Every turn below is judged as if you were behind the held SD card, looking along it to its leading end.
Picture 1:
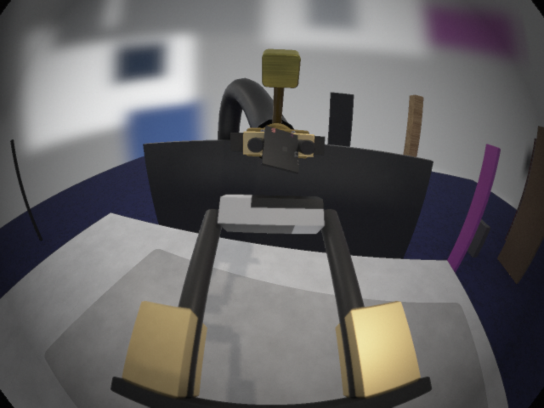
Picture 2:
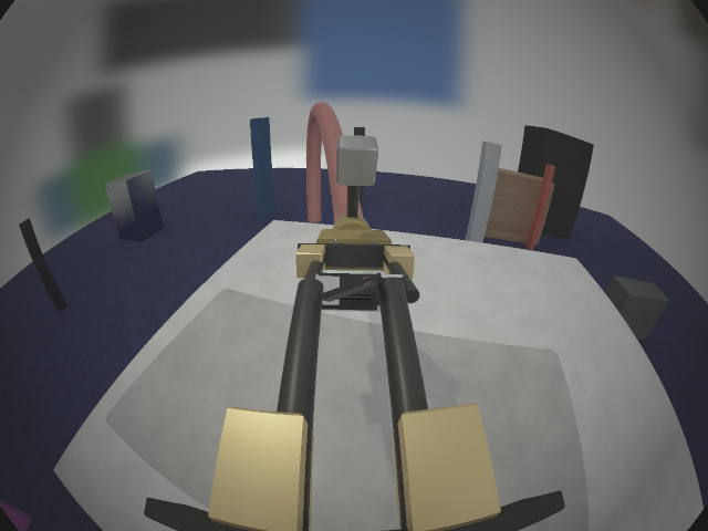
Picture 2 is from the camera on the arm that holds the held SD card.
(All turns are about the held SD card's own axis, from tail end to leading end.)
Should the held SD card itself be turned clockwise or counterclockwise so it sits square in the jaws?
clockwise

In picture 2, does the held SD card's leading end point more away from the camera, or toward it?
away
